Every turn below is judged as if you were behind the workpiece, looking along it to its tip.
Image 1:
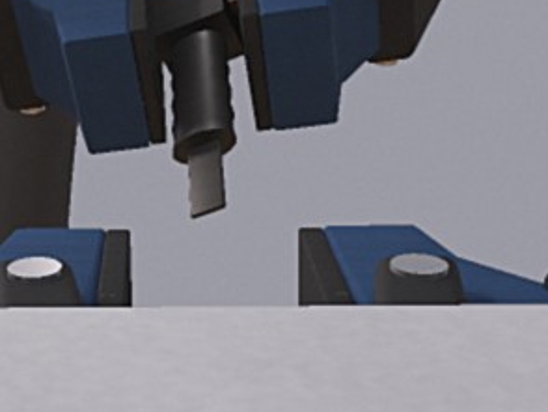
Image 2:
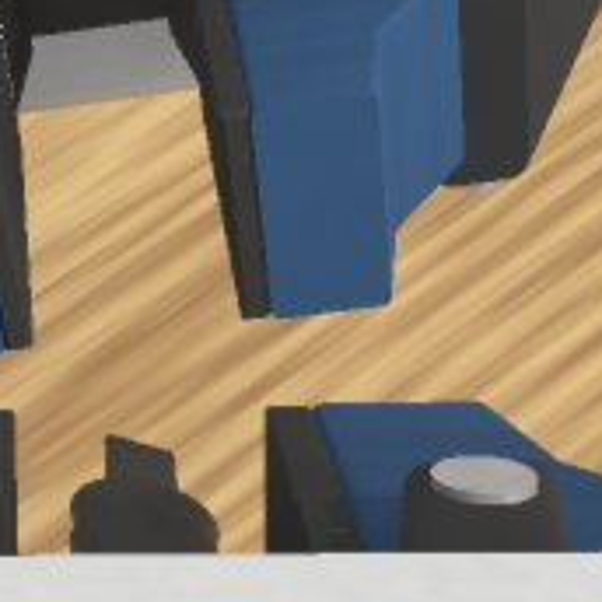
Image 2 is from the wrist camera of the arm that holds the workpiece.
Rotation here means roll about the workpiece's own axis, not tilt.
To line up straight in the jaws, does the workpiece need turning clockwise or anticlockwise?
Anticlockwise

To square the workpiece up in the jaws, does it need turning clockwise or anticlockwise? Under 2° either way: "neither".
Anticlockwise
